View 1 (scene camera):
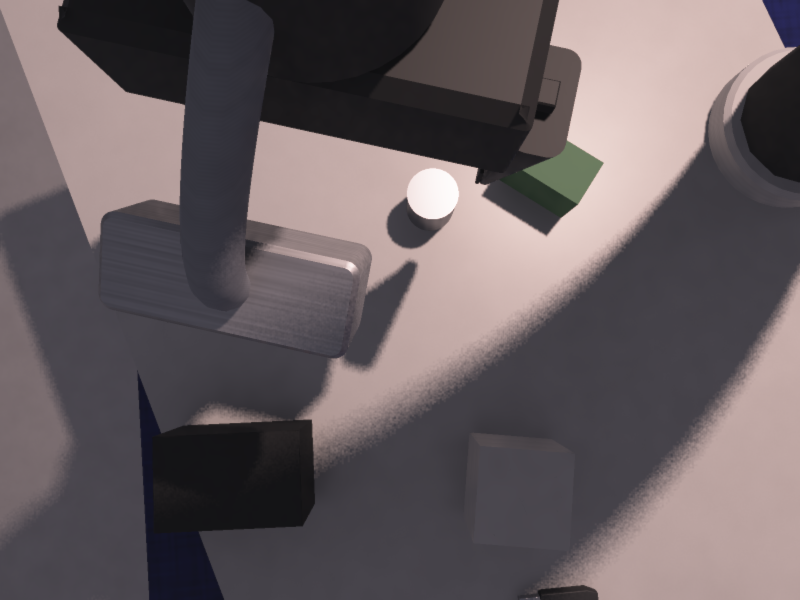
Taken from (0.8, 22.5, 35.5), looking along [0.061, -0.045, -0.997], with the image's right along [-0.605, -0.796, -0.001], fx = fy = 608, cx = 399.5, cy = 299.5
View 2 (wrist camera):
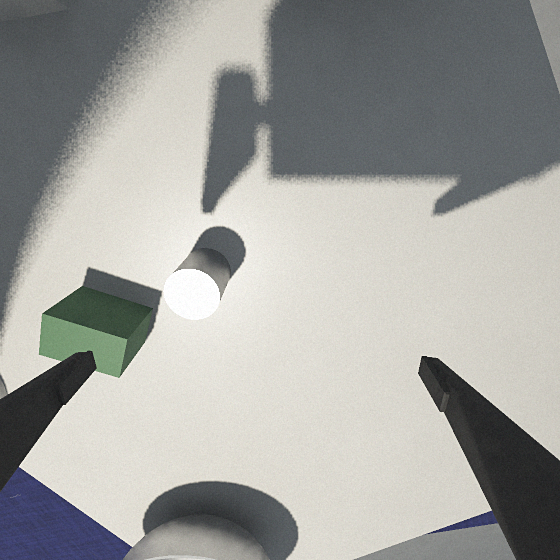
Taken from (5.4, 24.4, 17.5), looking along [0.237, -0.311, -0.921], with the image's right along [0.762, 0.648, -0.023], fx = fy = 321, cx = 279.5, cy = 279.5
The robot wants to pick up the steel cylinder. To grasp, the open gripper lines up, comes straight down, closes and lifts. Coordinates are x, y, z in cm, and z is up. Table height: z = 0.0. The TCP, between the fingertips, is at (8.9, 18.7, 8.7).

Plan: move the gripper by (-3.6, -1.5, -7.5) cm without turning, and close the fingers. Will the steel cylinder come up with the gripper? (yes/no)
no

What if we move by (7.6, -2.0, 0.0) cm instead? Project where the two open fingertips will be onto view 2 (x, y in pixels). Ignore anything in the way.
(238, 490) and (504, 496)

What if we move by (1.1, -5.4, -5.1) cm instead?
(117, 374) and (317, 378)

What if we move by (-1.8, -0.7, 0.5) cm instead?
(25, 352) and (369, 358)

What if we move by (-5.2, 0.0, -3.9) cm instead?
(33, 230) and (297, 232)
